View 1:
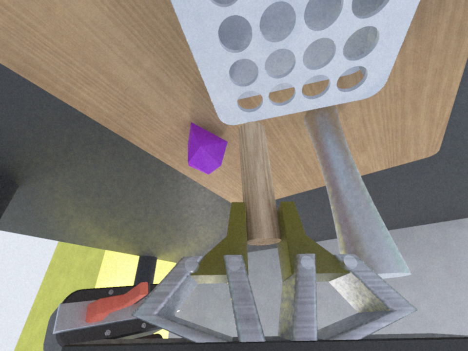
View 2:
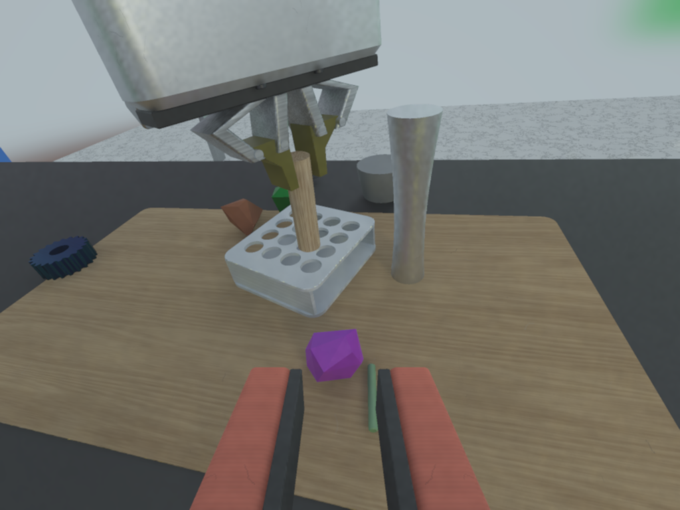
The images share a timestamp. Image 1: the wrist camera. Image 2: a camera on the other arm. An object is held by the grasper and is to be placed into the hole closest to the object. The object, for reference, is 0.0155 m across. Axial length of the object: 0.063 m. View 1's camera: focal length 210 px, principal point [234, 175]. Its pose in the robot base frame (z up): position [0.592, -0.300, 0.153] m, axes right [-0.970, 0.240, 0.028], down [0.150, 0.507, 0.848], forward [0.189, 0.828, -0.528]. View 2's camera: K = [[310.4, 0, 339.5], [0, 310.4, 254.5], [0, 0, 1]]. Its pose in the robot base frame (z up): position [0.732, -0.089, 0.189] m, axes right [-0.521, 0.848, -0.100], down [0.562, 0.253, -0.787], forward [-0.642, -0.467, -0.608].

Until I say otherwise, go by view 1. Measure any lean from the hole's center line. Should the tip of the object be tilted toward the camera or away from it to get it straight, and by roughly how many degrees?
Away from the camera, 3°
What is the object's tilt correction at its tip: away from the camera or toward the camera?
The tip needs 3° away from the camera.
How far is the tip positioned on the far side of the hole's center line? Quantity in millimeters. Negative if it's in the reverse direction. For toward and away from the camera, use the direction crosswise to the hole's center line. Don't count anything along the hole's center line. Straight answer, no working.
+3.5
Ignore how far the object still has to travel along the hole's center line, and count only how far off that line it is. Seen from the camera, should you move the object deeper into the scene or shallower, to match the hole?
Shallower
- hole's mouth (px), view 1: [250, 102]
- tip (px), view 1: [251, 130]
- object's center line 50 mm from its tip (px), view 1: [260, 213]
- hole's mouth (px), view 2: [311, 265]
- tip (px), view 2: [309, 245]
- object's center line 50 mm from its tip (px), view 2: [299, 177]
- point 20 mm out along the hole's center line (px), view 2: [306, 244]
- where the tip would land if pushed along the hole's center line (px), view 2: [313, 268]
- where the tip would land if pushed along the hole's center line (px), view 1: [249, 106]
